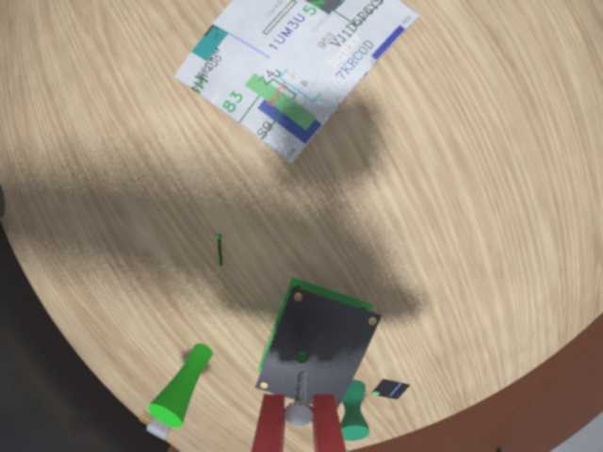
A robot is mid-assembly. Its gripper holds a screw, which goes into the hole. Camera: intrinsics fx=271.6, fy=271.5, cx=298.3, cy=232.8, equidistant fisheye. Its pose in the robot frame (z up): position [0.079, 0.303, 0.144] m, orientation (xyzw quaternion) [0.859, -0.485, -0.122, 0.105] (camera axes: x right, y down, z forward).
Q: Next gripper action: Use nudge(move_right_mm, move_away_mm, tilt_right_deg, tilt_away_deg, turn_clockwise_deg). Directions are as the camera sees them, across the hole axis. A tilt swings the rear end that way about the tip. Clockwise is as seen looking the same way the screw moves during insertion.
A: nudge(0.2, -2.9, 3, 0, 0)
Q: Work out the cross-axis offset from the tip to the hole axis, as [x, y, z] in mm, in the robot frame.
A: [2.4, 1.4, -0.9]
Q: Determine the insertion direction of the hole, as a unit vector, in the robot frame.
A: [-0.31, -0.06, -0.95]
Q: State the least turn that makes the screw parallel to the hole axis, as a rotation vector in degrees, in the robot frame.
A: [2, 1, -1]
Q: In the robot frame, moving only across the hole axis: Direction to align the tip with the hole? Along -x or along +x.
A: +x
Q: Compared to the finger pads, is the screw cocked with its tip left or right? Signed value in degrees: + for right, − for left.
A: 3
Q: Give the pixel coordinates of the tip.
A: (302, 374)
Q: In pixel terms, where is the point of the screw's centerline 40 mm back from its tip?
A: (299, 412)
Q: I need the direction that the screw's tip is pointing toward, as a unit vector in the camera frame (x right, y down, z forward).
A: [0.05, 0.00, 1.00]
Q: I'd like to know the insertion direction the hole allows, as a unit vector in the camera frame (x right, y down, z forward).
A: [0.00, 0.00, 1.00]
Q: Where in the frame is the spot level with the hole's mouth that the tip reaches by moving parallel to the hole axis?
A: (301, 361)
